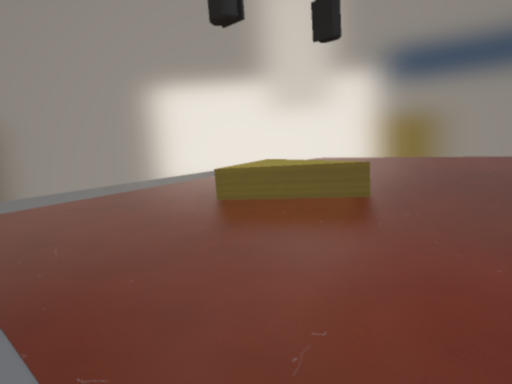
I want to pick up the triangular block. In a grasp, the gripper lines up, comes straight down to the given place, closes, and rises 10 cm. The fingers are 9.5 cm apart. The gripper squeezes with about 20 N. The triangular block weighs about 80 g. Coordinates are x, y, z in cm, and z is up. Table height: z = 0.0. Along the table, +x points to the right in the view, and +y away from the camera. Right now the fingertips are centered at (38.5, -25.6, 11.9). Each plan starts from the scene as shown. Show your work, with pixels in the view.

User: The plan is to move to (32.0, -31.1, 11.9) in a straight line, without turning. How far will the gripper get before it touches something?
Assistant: Path of the gripper's tip: (283, 32) to (182, 17)
Height above the table: 11.9 cm to 11.9 cm
Nothing is in the way.
Answer: All the way

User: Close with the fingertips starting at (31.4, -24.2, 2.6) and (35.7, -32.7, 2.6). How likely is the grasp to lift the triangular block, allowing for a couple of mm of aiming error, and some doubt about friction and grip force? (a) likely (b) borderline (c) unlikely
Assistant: Open fingertips: (203, 162) and (254, 169)
Their height above the table: 2.6 cm
Way in: clear.
Between the pads: nothing. They close 0.3 cm short of it.
Answer: c

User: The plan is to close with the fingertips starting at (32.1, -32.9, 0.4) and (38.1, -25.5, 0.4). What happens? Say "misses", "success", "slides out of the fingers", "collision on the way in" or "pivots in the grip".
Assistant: Open fingertips: (198, 210) and (286, 185)
Their height above the table: 0.4 cm
Way in: a finger hits the triangular block at (298, 160).
Answer: collision on the way in

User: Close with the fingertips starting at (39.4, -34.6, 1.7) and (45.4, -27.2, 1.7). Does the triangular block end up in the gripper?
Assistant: Open fingertips: (322, 184) and (386, 164)
Their height above the table: 1.7 cm
Way in: clear.
The fingers overlap it by 0.7 cm from their tips.
Width at the pads: 0.9 cm
Once gripped, the pads press on it about 20° from head-on.
Weight: about 80 g
Center of mass: (280, 178), 6.1 cm horizontally from the middle of where it's gripped
The pads can hold that.
Answer: Yes

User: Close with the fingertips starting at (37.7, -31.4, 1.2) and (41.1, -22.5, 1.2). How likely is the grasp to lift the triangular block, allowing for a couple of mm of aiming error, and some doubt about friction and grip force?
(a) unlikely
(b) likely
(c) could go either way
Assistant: Open fingertips: (287, 187) and (318, 169)
Their height above the table: 1.2 cm
Way in: clear.
The fingers overlap it by 1.2 cm from their tips.
Width at the pads: 4.3 cm
Once gripped, the pads press on it about 20° from head-on.
Weight: about 80 g
Center of mass: (280, 178), 1.8 cm horizontally from the middle of where it's gripped
The pads can hold that.
Answer: b
